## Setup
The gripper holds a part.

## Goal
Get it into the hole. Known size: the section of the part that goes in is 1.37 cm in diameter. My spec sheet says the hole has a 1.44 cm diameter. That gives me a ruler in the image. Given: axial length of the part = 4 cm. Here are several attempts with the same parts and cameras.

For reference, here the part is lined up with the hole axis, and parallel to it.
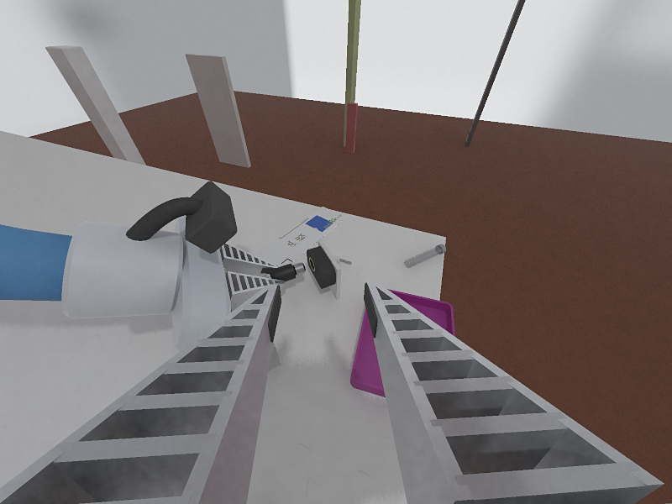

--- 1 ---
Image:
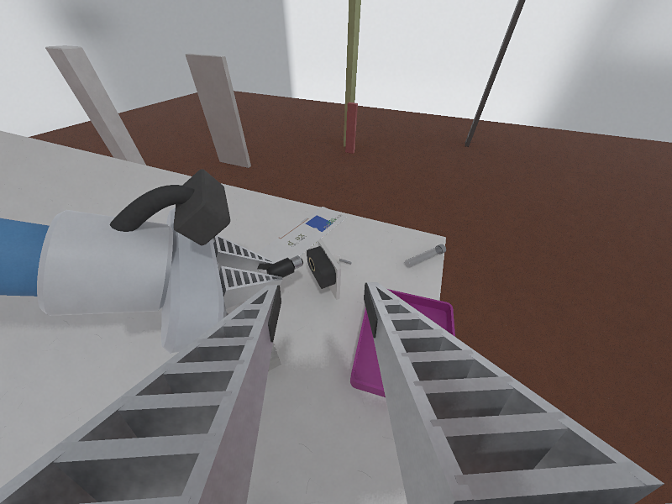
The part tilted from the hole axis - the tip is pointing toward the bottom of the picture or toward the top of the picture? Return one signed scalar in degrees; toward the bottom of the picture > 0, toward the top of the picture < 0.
-6.5
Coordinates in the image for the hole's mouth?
[312, 264]
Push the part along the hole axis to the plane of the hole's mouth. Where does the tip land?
[311, 256]
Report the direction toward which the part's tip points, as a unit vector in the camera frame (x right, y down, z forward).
[0.82, -0.39, 0.42]
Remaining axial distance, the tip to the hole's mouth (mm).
12.7 mm
